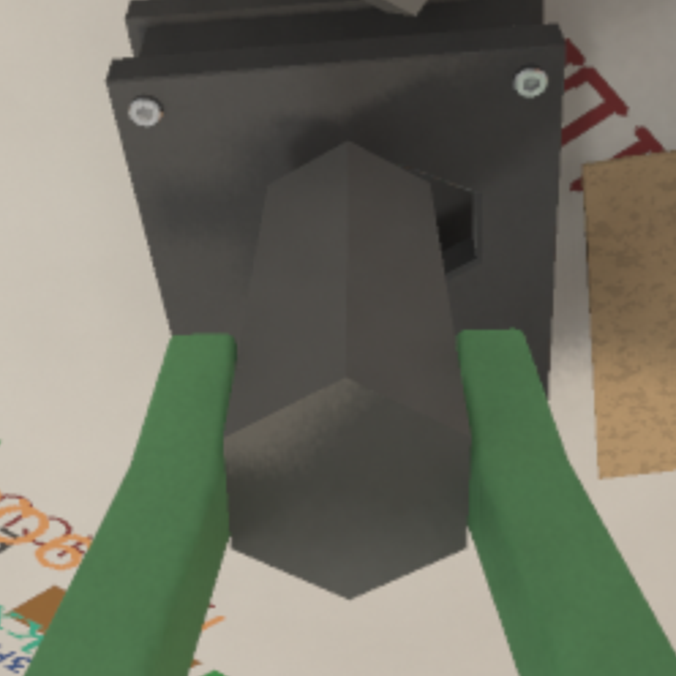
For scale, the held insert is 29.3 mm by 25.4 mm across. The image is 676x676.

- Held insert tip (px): (349, 225)
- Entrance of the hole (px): (402, 235)
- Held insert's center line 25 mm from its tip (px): (348, 307)
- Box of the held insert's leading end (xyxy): [268, 146, 429, 300]
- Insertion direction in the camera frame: [0.00, -0.60, 0.80]
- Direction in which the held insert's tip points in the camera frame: [0.02, -0.39, 0.92]
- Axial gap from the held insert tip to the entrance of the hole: 11.1 mm
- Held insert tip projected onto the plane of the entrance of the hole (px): (348, 182)
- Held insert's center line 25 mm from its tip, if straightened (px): (352, 341)
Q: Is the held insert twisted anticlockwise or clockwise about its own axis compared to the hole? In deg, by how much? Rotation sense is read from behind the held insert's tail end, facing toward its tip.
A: 4° clockwise
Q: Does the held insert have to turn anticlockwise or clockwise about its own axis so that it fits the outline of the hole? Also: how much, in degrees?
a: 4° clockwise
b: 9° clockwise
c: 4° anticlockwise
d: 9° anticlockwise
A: c
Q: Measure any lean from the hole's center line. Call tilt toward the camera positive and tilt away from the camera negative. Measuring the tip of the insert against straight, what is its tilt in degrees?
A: -14°
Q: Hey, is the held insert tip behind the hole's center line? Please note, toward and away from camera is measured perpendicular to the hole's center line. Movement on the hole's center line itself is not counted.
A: No
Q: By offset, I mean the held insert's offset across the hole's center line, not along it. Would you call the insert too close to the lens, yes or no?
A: Yes
